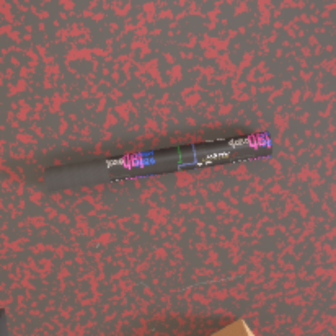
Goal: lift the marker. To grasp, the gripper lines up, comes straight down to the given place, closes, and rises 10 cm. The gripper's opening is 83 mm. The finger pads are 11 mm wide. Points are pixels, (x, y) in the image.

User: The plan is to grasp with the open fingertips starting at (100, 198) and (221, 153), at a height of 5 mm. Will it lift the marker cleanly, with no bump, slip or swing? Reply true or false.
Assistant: false
